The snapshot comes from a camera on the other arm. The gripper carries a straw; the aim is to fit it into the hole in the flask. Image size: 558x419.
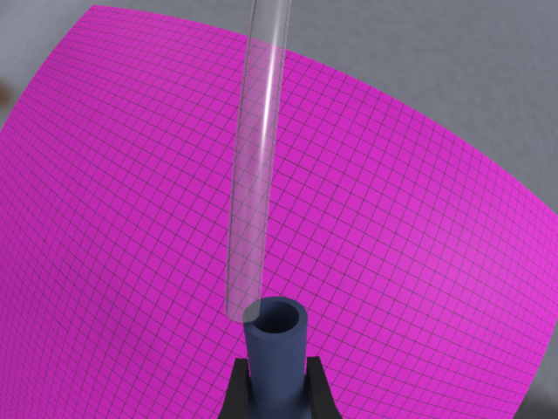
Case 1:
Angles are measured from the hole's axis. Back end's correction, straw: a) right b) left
b
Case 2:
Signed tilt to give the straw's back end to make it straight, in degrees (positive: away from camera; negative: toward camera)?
-10°
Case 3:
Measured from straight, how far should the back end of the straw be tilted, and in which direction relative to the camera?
10°, toward the camera
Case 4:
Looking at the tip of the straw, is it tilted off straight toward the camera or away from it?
Toward
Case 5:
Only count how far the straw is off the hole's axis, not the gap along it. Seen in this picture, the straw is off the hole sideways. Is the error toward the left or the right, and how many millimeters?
Toward the left, 8.3 mm
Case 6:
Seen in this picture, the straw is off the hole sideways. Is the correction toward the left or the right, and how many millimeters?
Toward the right, 8.3 mm
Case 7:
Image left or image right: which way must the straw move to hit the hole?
Image right
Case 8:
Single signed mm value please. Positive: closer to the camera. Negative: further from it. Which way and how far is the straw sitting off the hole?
-1.1
